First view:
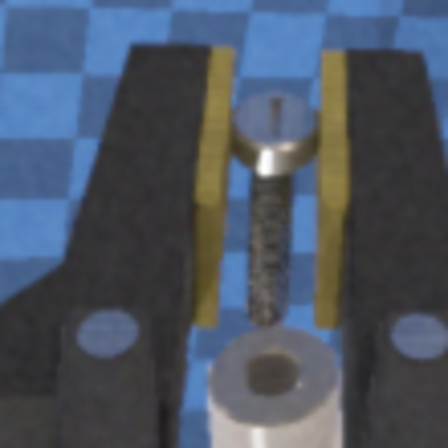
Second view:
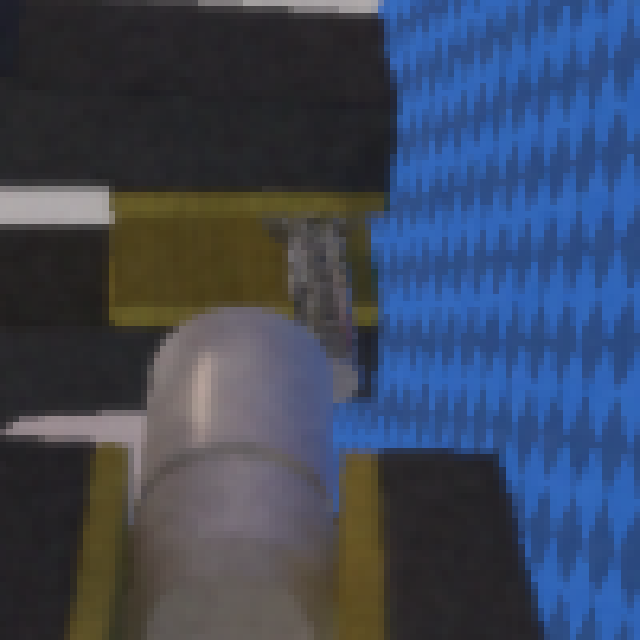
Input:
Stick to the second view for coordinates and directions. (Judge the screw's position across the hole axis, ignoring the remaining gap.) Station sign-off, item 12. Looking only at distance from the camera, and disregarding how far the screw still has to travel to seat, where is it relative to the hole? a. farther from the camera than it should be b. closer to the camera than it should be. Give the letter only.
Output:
a
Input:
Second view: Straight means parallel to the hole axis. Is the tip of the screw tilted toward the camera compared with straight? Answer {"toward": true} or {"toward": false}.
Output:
{"toward": false}
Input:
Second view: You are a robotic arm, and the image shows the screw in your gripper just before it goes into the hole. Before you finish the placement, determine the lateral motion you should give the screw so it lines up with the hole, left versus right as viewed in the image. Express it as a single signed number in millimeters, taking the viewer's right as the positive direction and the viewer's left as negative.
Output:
-7.1 mm
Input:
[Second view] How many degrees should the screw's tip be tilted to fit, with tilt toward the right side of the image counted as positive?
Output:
-4°
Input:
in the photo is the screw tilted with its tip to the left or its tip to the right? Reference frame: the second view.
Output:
right
